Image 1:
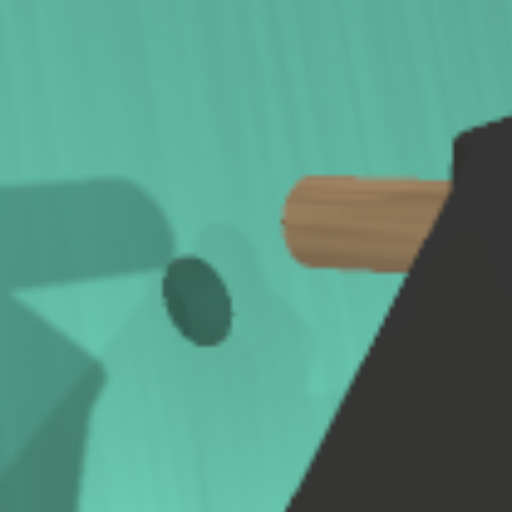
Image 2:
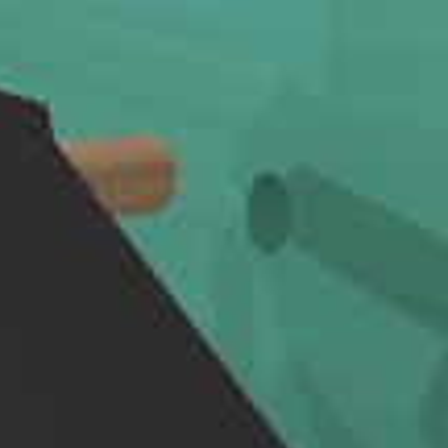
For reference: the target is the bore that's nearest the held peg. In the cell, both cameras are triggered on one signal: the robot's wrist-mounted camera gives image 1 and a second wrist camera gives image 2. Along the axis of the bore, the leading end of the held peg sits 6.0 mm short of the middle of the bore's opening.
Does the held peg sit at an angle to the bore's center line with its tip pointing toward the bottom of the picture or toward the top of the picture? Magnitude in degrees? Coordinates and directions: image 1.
up, 19°

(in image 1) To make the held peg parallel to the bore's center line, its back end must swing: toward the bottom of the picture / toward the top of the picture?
up

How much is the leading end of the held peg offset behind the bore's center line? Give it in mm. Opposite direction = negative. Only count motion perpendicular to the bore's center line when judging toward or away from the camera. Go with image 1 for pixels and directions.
+3
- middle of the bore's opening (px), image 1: (198, 301)
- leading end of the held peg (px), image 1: (309, 221)
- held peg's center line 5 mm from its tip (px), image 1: (391, 225)
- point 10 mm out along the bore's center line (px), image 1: (354, 237)
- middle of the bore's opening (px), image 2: (267, 213)
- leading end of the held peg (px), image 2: (150, 174)
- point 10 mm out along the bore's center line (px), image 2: (97, 220)
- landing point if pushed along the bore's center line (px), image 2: (249, 171)
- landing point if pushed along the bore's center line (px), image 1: (219, 258)
